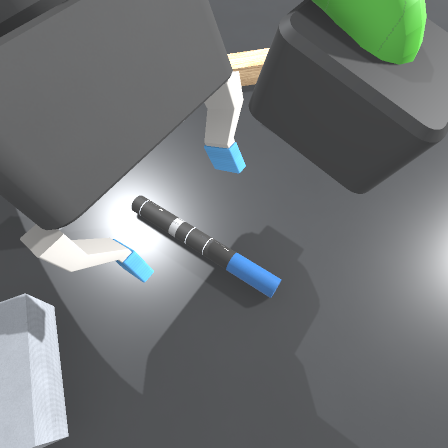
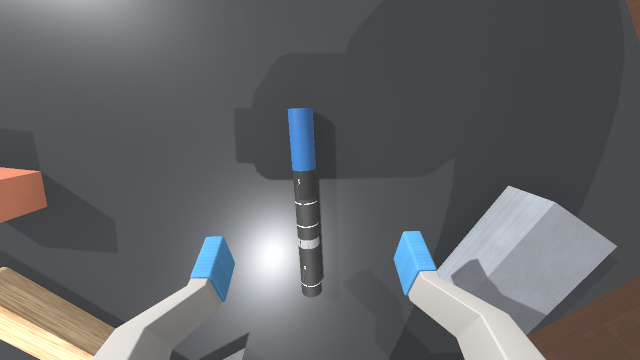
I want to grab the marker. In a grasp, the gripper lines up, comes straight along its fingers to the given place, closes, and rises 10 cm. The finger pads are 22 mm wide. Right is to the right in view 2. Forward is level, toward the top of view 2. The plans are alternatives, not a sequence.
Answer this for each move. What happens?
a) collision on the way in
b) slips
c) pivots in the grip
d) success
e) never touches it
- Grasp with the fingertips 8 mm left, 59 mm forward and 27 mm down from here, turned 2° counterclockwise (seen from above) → e
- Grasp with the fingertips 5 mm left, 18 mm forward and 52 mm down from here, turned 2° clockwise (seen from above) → d
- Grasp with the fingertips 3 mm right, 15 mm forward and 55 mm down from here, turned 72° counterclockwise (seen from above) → a
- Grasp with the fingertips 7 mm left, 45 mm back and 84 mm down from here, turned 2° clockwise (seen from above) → a
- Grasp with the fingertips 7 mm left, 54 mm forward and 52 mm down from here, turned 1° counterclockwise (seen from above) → d
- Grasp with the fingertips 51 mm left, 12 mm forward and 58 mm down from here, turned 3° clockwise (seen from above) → a
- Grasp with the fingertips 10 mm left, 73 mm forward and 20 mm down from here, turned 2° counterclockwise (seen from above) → e
